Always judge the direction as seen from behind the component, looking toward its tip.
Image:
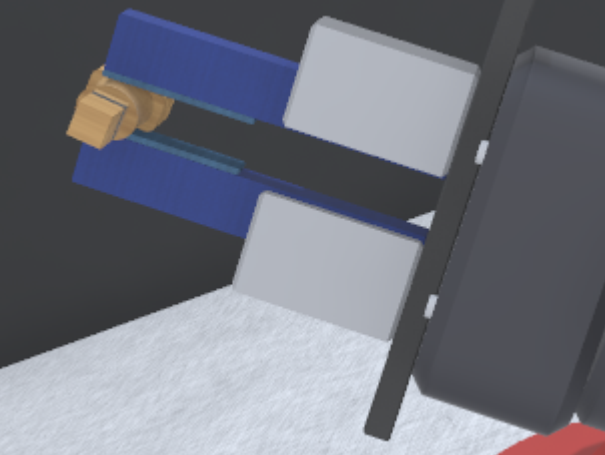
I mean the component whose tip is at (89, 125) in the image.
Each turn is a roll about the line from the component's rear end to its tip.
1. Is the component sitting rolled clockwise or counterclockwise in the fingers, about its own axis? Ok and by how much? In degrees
Counterclockwise, 6°

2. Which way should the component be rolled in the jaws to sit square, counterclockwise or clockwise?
Clockwise

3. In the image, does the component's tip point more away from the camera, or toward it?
Toward
